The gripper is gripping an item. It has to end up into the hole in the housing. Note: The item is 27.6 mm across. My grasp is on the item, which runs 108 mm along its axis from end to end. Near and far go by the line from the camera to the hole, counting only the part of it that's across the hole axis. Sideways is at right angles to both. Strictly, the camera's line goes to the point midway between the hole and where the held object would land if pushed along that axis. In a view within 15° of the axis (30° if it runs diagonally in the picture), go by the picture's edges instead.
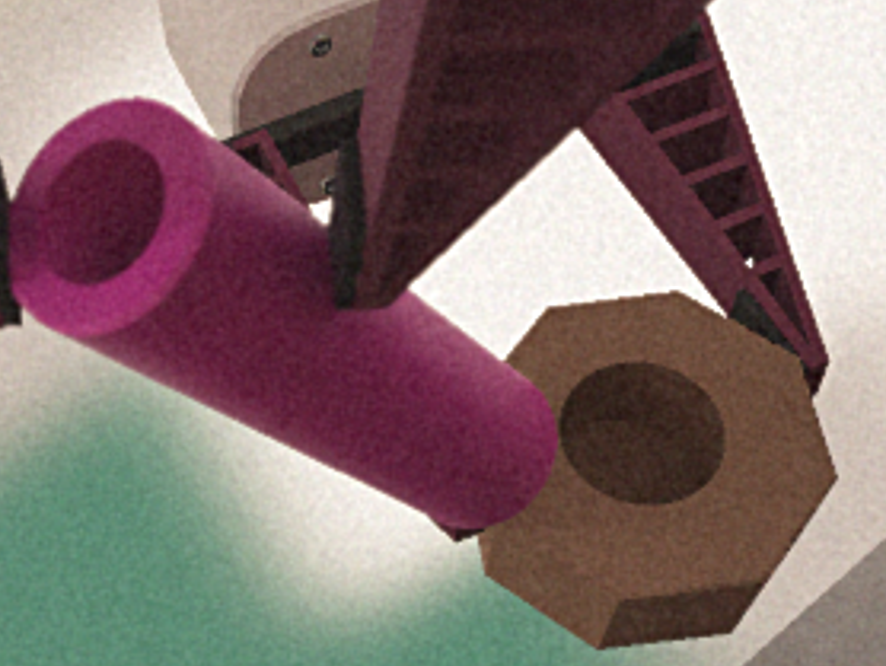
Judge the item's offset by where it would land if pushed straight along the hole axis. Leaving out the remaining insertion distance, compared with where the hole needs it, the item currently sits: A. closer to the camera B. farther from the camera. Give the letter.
A
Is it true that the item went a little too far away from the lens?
No
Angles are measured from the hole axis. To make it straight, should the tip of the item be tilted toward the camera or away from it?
The tip should be tilted 19° toward the camera.
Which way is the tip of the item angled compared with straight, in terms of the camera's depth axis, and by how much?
Away from the camera, 19°
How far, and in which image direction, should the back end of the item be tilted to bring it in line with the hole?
22° to the right
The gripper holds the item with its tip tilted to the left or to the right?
The tip is tilted to the right.
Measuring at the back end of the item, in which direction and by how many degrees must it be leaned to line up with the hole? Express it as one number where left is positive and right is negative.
-22°
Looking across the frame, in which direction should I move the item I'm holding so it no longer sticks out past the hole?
To the right.
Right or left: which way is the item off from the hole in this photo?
It's off to the left.
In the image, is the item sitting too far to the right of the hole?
No
